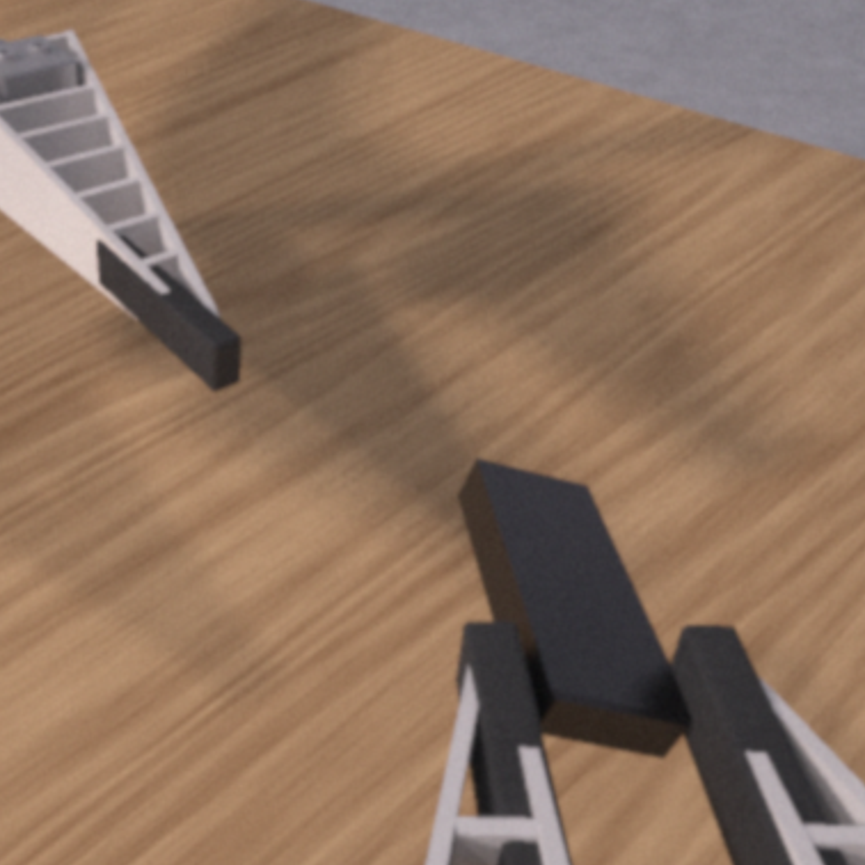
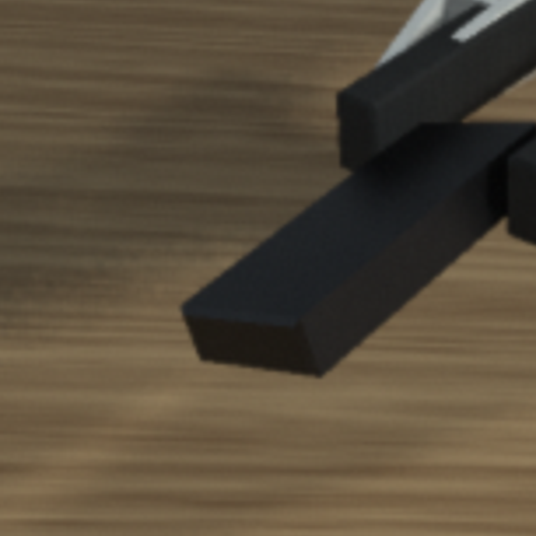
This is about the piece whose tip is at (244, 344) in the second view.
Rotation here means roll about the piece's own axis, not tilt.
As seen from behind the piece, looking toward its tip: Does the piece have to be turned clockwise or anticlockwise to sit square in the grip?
anticlockwise
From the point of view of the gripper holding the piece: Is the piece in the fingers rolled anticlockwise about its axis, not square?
no
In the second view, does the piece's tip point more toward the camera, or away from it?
toward
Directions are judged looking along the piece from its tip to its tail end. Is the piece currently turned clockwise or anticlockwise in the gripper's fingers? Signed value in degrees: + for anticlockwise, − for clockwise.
17
